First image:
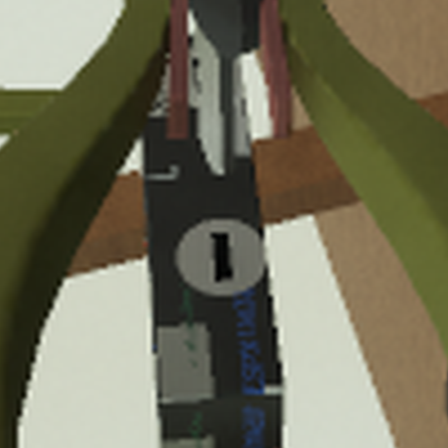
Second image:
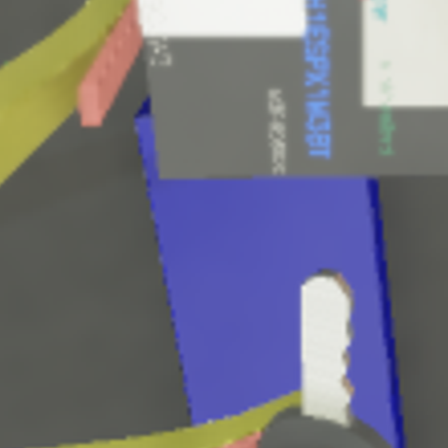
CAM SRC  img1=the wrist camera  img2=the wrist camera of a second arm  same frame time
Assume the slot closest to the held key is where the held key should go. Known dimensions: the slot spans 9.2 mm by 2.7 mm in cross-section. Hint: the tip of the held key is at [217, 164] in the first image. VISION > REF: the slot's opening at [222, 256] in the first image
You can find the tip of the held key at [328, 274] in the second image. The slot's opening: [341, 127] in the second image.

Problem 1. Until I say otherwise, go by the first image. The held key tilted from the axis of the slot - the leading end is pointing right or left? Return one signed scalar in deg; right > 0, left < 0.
1.7
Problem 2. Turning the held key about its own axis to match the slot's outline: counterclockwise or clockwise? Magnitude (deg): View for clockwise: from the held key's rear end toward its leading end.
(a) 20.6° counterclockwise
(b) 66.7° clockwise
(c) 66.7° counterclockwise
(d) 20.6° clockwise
d
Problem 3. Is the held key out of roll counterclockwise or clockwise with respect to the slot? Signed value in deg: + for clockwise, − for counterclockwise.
-20.6
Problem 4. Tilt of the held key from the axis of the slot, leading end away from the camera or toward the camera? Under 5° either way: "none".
none
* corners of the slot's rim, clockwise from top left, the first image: [211, 233], [227, 232], [233, 280], [216, 281]
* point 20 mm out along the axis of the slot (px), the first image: [222, 179]
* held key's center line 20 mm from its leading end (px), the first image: [213, 74]
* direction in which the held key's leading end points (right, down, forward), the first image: [0.02, 0.71, 0.70]
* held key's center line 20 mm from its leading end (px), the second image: [329, 371]
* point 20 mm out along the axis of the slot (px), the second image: [344, 234]
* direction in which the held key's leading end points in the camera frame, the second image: [0.02, -0.89, -0.46]
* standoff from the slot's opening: 26.9 mm
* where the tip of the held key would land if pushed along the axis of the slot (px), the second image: [324, 131]
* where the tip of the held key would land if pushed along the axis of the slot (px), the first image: [216, 270]
